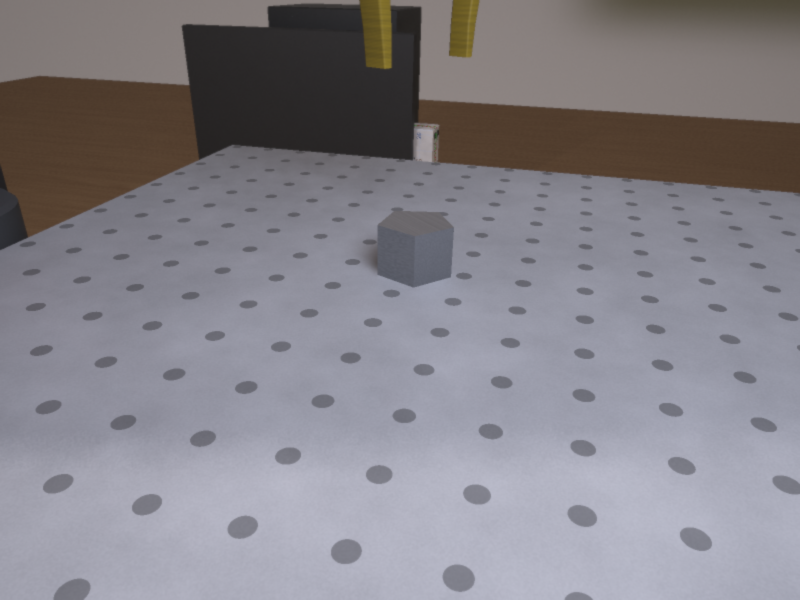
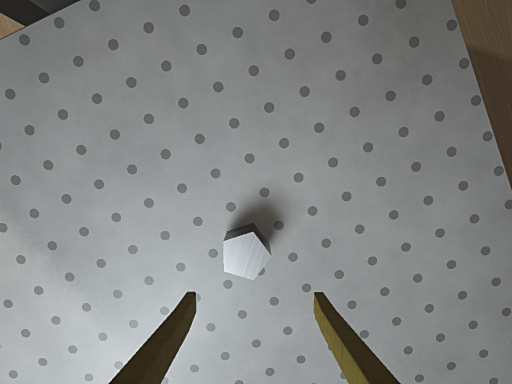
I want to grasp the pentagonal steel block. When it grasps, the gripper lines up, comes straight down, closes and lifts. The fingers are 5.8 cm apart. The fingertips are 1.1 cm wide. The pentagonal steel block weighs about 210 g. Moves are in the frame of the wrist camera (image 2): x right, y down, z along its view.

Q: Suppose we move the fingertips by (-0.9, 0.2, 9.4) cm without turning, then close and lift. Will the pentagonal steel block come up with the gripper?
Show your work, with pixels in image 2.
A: Open fingertips: (208, 261) and (279, 261)
Their height above the table: 1.1 cm
Way in: clear.
The fingers overlap it by 1.7 cm from their tips.
Width at the pads: 3.1 cm
Once gripped, the pads press on it about 20° from head-on.
Weight: about 210 g
Center of mass: (245, 250), 1.1 cm horizontally from the middle of where it's gripped
The pads can hold that.
Answer: Yes.

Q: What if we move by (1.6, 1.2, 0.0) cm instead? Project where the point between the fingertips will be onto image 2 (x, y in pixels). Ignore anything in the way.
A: (286, 326)

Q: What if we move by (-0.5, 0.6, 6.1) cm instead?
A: (248, 277)
